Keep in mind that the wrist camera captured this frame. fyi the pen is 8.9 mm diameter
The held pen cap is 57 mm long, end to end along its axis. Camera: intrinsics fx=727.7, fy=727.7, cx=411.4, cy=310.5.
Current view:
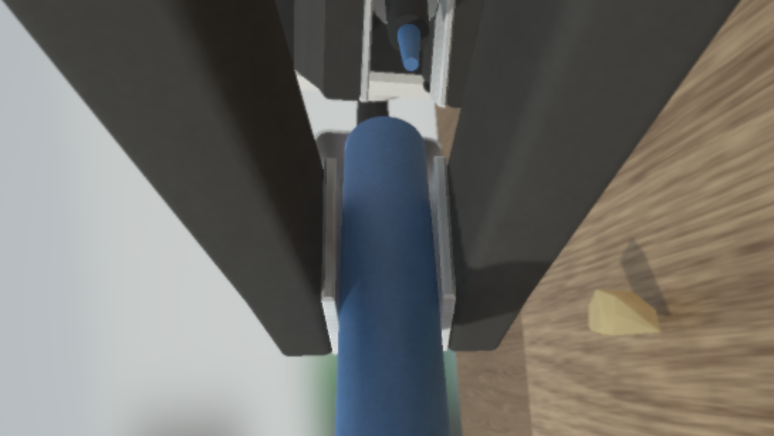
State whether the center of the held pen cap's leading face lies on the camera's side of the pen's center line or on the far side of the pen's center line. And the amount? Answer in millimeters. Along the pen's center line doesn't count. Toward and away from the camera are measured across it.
1 mm to the camera's side
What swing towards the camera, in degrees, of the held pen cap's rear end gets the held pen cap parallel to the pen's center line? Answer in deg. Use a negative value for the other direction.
0
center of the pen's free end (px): [411, 64]
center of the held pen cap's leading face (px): [384, 149]
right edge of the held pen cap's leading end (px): [425, 147]
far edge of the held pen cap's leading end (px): [387, 181]
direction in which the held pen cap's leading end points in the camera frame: [-0.04, -0.75, 0.66]
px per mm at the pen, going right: 5.5
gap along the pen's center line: 26 mm
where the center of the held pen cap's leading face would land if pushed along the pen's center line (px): [382, 63]
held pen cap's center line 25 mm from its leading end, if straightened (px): [388, 261]
